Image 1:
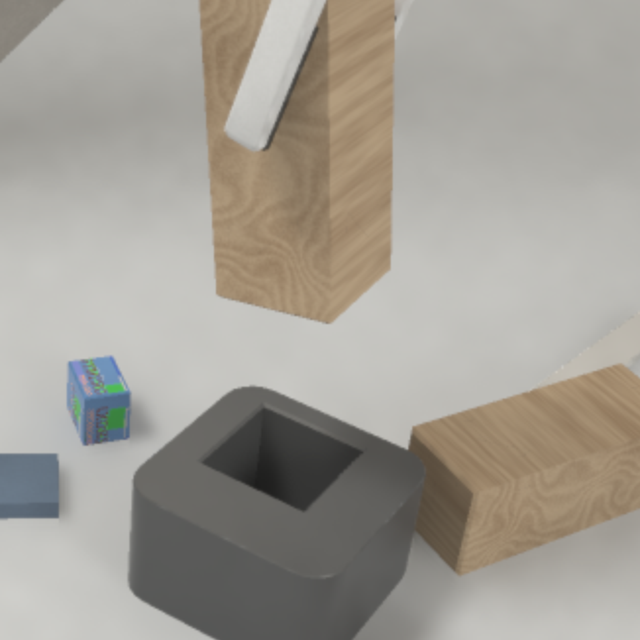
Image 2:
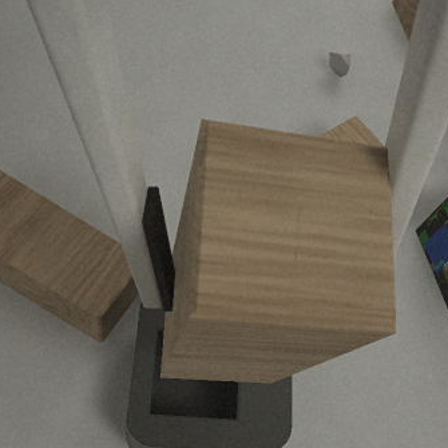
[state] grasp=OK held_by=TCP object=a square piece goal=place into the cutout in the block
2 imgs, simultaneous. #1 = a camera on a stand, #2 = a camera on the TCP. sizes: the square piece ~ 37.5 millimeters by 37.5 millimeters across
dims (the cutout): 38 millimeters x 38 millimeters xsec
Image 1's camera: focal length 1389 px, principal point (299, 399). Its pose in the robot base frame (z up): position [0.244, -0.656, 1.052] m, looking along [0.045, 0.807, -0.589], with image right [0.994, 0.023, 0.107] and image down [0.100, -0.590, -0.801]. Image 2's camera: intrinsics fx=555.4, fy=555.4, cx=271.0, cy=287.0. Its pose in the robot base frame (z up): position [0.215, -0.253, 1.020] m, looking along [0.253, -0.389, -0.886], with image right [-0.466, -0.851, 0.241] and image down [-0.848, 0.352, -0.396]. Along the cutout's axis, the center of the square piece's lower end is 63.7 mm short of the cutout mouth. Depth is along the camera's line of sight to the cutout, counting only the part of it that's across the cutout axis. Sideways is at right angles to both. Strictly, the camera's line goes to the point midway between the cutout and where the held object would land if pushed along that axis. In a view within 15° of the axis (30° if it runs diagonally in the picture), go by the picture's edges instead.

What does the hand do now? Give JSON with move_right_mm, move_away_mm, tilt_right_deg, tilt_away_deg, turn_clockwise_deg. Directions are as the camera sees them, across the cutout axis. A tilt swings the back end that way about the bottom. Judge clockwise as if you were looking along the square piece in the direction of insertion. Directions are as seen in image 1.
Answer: {"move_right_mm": 0.0, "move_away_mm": -0.1, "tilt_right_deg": 8, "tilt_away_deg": -4, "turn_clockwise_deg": 1}
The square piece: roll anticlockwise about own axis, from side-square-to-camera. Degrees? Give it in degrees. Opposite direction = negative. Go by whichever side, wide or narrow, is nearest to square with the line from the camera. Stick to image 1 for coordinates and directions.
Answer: -30
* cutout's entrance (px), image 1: (283, 454)
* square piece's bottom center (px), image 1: (305, 285)
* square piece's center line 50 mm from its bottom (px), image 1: (301, 122)
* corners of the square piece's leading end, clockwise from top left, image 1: (222, 297), (282, 250), (385, 273), (329, 324)
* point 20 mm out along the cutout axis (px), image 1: (289, 404)
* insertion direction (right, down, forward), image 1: [-0.11, 0.80, 0.59]
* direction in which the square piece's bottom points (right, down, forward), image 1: [0.02, 0.85, 0.53]
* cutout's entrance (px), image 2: (197, 373)
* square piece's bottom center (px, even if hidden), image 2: (219, 326)
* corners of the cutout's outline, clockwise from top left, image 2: (158, 329), (240, 337), (237, 418), (149, 413)
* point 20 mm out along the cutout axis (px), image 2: (203, 361)
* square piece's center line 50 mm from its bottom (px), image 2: (247, 290)
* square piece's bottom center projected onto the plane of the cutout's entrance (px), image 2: (197, 373)
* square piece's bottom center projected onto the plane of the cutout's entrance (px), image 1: (283, 454)
